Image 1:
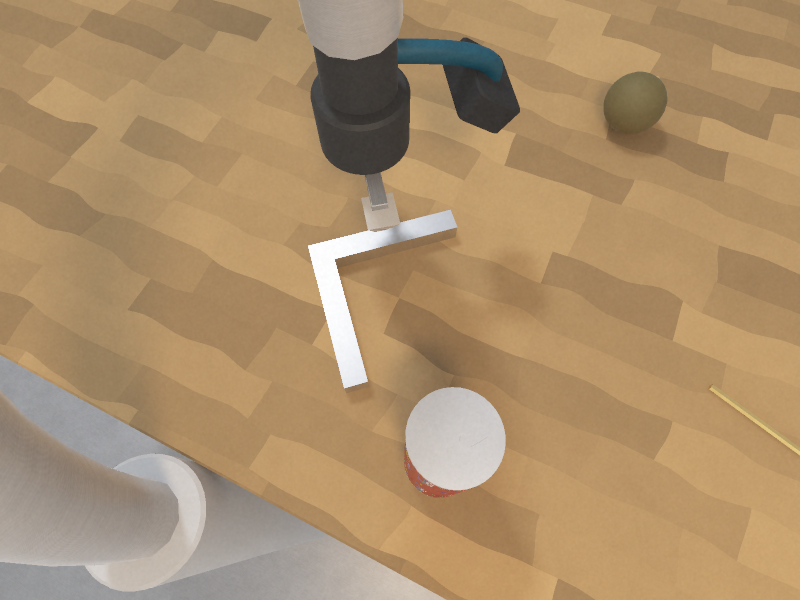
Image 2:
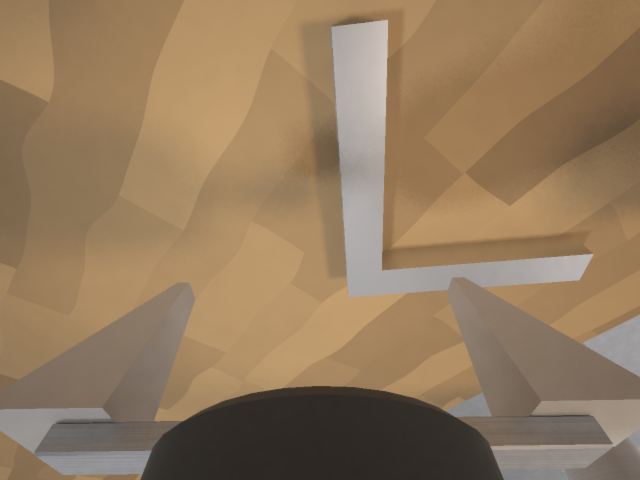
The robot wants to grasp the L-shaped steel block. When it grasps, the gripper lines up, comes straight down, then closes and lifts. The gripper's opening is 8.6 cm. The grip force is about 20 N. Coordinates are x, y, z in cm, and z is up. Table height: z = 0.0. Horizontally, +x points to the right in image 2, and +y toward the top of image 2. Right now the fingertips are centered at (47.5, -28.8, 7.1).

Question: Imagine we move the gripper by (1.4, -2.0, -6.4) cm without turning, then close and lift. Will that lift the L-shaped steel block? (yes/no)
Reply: yes

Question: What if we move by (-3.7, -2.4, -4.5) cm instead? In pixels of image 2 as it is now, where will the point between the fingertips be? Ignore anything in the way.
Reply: (246, 258)

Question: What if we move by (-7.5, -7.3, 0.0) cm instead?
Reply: (162, 398)

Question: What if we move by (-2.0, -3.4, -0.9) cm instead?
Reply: (272, 331)

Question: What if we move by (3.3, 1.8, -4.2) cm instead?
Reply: (400, 183)
